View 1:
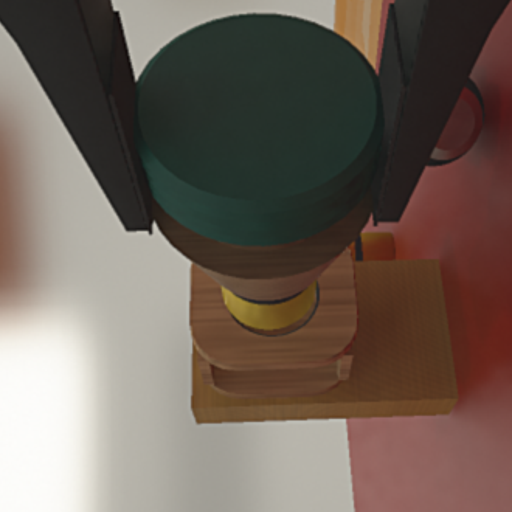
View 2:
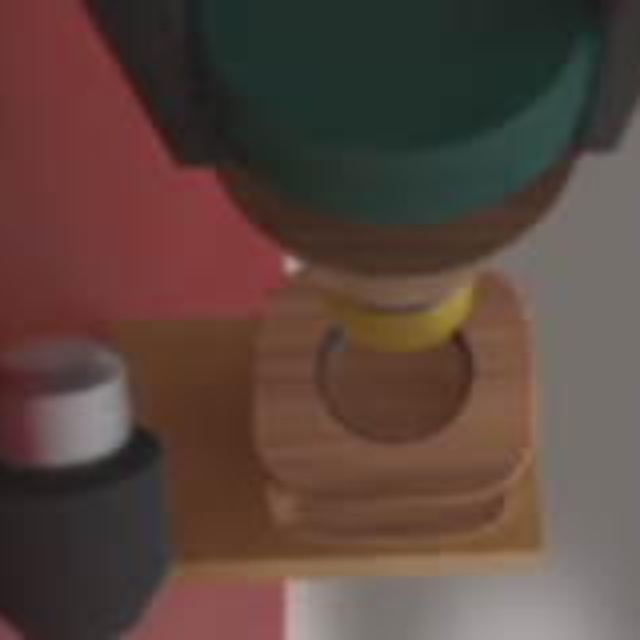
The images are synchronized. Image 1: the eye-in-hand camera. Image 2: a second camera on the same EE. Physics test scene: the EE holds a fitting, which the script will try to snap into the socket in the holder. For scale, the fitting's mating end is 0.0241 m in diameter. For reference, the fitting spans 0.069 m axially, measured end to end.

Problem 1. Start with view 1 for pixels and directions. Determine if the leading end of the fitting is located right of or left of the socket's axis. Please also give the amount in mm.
left, 0.9 mm
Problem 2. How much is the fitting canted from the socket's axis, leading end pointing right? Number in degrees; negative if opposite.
0
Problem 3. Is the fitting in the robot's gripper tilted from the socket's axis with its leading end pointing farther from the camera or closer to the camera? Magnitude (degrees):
0°
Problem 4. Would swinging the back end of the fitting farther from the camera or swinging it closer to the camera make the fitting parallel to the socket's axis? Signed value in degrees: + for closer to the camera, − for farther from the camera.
0
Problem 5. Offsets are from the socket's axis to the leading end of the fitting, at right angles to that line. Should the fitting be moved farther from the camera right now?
Yes
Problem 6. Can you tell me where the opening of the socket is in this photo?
(272, 293)
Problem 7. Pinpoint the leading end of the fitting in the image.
(269, 289)
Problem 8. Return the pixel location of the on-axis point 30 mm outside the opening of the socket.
(270, 236)
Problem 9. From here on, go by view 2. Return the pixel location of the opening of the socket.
(394, 369)
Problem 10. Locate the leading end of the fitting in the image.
(397, 286)
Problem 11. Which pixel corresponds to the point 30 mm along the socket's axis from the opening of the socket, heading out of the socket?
(391, 287)
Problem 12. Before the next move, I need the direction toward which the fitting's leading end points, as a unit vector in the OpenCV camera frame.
[-0.02, 0.43, 0.90]
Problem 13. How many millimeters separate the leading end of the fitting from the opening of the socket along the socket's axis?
16.2 mm
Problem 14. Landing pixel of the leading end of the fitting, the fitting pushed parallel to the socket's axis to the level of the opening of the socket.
(398, 329)
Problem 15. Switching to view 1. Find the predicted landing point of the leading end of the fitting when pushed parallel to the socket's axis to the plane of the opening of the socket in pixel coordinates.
(270, 316)
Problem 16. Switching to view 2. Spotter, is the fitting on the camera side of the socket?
No
